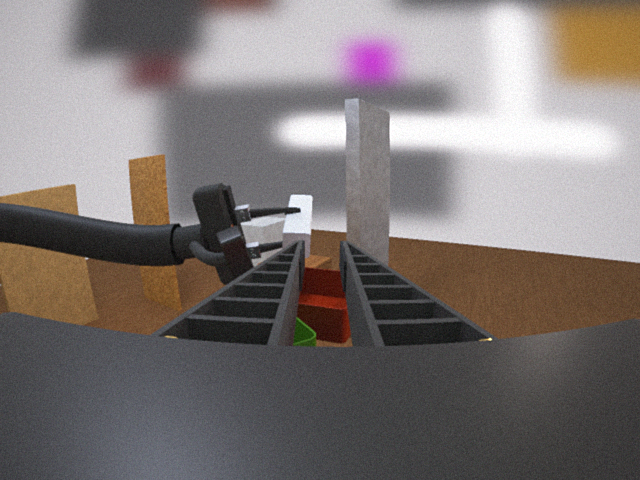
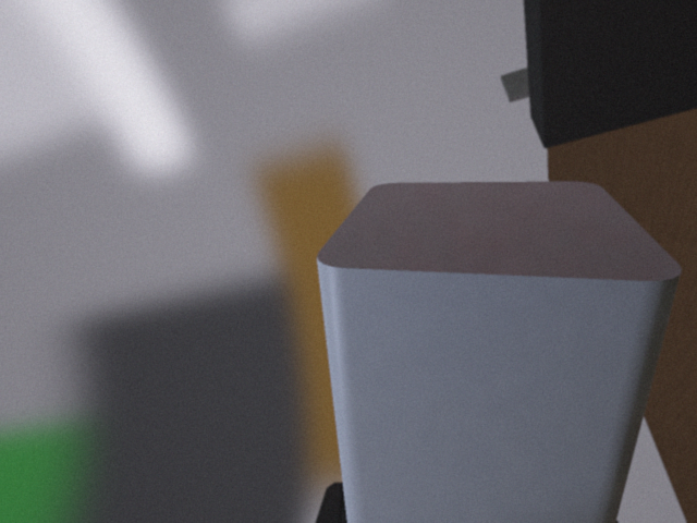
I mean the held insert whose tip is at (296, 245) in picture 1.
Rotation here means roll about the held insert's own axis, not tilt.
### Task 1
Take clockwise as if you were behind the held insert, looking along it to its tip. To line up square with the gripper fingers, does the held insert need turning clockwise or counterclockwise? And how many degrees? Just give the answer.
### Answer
Clockwise, 12.0°

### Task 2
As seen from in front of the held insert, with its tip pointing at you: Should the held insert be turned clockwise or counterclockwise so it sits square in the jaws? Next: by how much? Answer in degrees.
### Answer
Counterclockwise, 12.0°

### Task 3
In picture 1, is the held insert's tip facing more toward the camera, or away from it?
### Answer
Toward
